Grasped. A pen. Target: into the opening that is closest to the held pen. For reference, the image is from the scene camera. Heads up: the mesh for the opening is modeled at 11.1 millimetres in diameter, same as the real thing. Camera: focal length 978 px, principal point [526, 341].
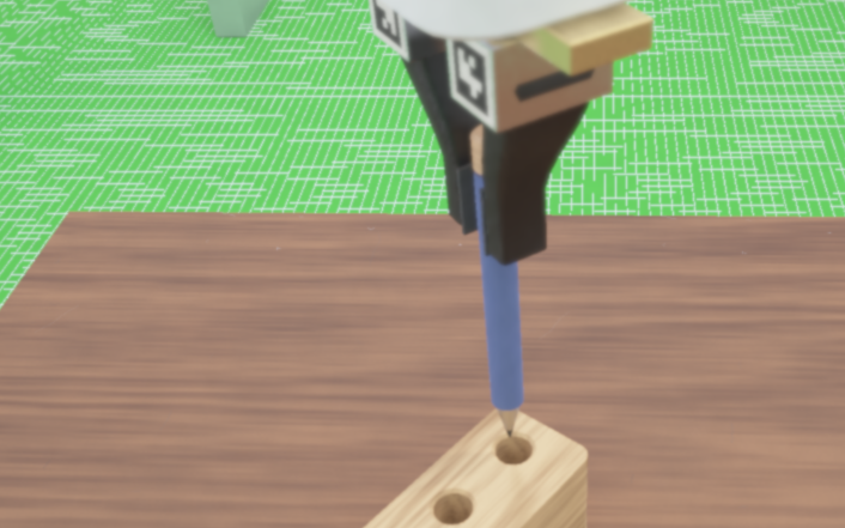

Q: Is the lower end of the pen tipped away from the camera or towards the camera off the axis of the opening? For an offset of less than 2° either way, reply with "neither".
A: neither

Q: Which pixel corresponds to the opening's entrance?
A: [513, 448]

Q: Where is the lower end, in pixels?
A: [509, 436]

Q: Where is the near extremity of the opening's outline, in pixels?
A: [514, 462]

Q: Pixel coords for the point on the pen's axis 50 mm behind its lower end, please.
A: [501, 300]

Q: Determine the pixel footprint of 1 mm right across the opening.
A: 3.5

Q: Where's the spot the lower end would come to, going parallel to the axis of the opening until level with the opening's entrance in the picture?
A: [510, 449]
